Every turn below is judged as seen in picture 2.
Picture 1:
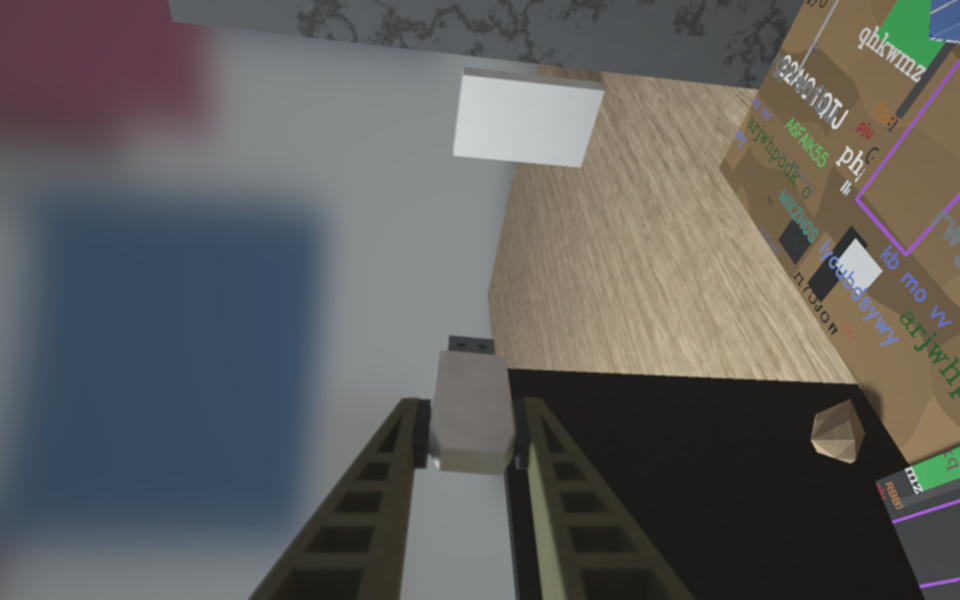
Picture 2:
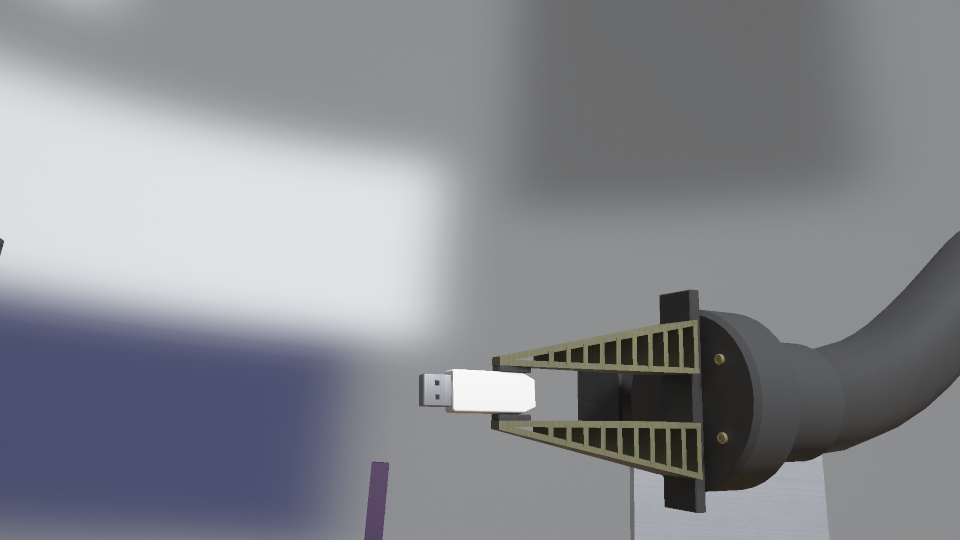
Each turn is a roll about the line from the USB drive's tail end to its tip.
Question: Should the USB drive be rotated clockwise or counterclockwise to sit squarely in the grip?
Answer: clockwise
